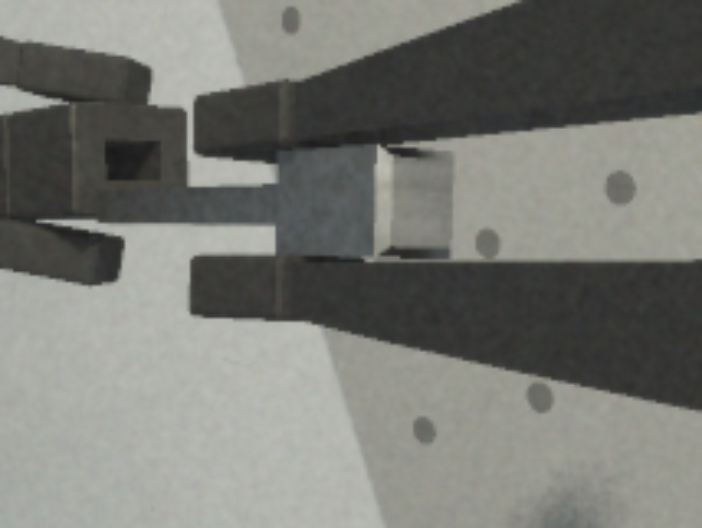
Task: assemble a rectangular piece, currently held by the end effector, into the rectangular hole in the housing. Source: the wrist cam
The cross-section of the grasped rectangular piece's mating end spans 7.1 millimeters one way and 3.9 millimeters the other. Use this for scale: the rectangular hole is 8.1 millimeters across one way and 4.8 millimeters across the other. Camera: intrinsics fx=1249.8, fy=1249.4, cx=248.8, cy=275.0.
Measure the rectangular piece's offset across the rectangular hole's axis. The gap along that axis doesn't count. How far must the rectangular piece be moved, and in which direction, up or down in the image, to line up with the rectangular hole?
5.7 mm up

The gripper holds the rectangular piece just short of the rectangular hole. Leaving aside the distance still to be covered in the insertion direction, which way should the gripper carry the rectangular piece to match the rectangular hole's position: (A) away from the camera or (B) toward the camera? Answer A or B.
A

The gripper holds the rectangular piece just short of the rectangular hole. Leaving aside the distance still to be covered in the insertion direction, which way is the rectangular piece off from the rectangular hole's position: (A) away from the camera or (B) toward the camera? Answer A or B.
B
